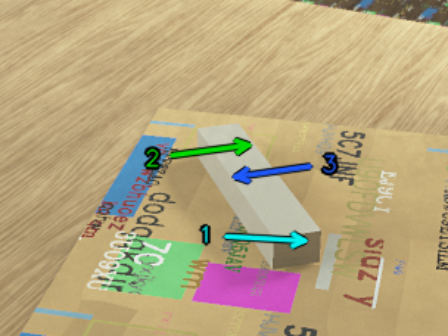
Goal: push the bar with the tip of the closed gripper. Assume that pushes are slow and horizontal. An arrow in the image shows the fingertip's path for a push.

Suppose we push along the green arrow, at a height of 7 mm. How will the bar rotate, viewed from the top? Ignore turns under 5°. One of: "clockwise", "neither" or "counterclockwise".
clockwise
